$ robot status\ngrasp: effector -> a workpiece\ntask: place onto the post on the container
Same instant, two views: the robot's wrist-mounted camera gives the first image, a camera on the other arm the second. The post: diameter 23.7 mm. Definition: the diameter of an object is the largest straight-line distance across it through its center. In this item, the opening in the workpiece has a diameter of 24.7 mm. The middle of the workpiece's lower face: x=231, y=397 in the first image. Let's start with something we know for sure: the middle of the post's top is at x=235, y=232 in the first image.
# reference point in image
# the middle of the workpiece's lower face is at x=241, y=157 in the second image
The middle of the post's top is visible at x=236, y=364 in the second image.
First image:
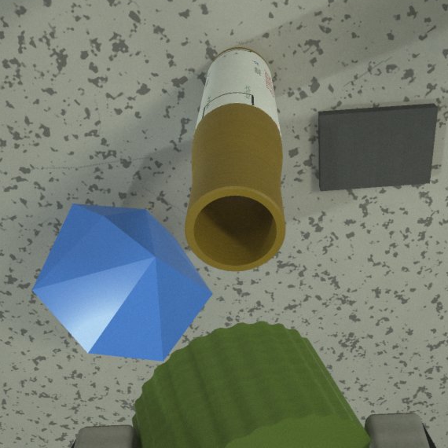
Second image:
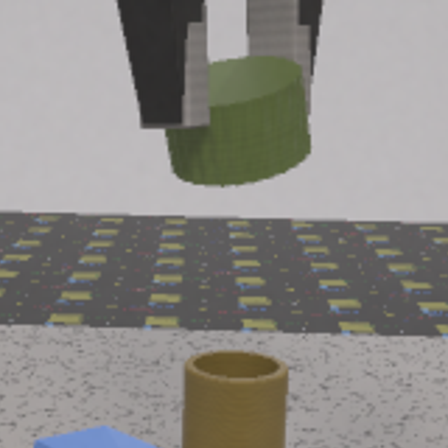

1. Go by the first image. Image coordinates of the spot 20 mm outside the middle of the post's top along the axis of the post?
x=233, y=286

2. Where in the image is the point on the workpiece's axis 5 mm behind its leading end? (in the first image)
x=241, y=423

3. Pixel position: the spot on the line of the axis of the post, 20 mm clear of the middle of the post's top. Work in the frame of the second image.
x=239, y=278

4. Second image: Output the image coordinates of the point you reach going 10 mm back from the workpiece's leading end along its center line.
x=234, y=113

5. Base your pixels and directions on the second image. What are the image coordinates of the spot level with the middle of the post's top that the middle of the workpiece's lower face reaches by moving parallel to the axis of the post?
x=232, y=363

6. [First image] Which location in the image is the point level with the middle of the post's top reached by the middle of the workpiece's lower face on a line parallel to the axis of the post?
x=235, y=235

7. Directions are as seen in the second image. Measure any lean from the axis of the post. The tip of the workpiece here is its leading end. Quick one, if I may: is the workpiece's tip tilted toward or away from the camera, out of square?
Away

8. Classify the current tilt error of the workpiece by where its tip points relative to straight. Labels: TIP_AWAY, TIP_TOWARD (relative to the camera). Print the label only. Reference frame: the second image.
TIP_AWAY

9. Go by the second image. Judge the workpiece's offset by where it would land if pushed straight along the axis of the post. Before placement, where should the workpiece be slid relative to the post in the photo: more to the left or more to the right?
It should be slid more to the right.

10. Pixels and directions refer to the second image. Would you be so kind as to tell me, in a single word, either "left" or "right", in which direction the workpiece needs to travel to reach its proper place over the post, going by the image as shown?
right
